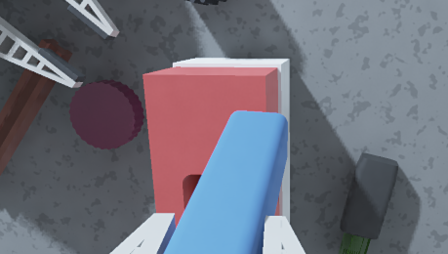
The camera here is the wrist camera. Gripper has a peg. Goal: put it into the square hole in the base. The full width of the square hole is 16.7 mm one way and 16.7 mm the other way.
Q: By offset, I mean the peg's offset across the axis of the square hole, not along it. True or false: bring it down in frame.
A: True
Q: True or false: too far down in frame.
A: False
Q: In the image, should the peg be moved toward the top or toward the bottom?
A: Bottom
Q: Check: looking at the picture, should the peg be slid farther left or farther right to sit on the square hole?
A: Farther left
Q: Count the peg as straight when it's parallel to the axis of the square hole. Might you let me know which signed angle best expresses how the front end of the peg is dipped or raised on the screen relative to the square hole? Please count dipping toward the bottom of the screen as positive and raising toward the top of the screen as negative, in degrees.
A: -13°
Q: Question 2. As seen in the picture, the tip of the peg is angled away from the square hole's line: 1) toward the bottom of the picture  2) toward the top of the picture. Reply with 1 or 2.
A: 2
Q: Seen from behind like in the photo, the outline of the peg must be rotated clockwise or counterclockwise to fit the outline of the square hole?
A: counterclockwise
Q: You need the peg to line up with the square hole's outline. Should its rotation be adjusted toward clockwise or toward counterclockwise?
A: It should be adjusted toward counterclockwise.
